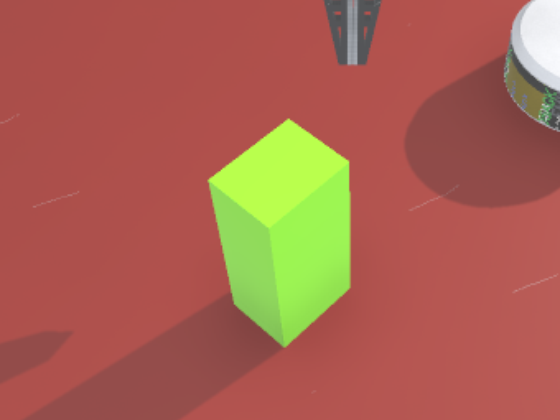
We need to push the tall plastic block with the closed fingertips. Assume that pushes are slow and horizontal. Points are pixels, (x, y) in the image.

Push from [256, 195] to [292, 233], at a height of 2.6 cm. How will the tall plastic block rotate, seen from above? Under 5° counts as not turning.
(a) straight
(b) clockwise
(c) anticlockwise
b
